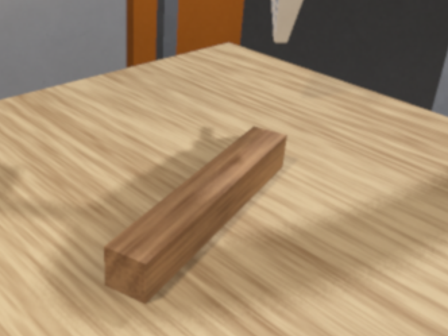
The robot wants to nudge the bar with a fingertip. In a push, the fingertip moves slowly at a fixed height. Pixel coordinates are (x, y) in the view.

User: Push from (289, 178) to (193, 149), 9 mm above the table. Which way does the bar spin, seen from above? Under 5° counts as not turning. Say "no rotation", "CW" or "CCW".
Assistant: CCW
